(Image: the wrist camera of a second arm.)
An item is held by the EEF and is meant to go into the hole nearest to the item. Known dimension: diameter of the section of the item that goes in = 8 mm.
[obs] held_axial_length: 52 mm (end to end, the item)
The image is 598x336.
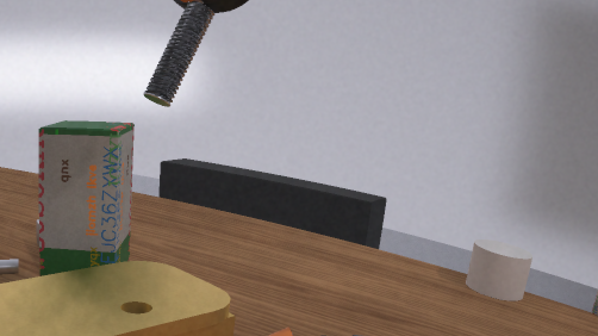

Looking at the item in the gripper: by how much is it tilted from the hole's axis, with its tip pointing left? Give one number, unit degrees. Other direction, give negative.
22
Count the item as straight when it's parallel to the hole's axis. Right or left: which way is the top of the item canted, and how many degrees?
Right, 22 degrees
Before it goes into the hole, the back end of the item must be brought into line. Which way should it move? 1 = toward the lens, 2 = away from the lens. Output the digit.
1
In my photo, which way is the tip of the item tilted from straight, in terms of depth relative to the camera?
Toward the camera
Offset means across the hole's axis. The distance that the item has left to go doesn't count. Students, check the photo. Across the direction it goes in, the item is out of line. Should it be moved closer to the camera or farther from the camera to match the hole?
Farther
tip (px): (156, 100)
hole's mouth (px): (136, 307)
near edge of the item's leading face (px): (158, 98)
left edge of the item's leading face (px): (142, 94)
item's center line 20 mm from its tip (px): (188, 34)
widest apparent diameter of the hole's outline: 32 px
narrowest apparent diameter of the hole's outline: 12 px
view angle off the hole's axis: 68 degrees
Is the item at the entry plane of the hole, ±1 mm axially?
no
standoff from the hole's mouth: 58 mm
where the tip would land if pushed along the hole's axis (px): (146, 310)
